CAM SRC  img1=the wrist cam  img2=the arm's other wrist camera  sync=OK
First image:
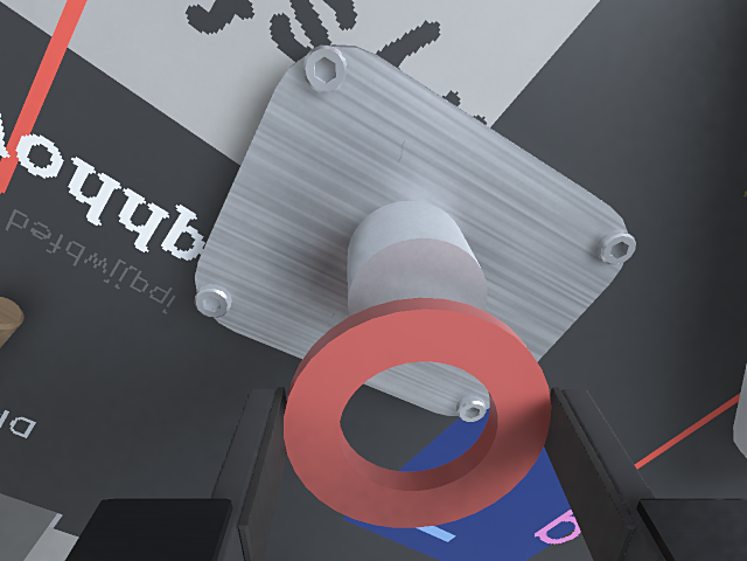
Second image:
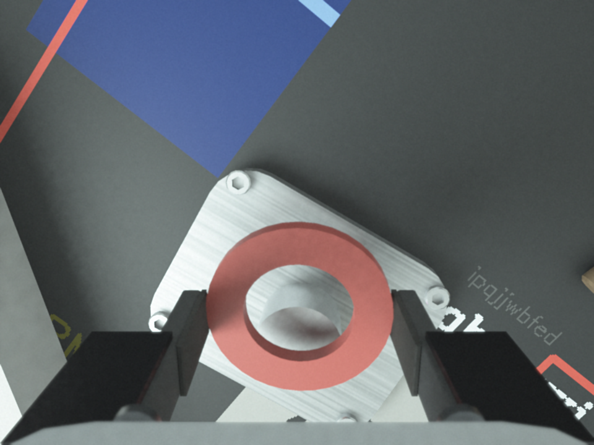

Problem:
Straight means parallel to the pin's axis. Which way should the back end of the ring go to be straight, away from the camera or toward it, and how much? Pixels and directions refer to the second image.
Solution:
Toward the camera, 7 degrees.

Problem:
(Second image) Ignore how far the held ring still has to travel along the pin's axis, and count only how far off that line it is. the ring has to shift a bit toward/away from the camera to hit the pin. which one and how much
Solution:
away, 15 mm
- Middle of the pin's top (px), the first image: (417, 302)
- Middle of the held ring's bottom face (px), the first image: (415, 413)
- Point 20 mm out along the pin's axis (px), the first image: (440, 390)
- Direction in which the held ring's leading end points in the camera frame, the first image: [-0.06, -0.38, 0.93]
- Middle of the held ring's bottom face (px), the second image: (299, 305)
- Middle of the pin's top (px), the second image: (297, 348)
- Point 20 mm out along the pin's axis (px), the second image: (292, 395)
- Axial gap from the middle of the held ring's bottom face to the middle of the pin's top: 9 mm
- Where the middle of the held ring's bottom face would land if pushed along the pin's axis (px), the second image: (301, 290)
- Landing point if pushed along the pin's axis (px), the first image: (408, 376)

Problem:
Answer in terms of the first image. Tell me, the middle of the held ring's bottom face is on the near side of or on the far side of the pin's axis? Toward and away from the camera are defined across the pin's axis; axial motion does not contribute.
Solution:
Far side

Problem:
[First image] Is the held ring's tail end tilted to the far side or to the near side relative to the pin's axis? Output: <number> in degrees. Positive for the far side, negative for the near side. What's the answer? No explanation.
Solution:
-7

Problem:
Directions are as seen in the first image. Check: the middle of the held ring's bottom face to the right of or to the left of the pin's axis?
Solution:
Left
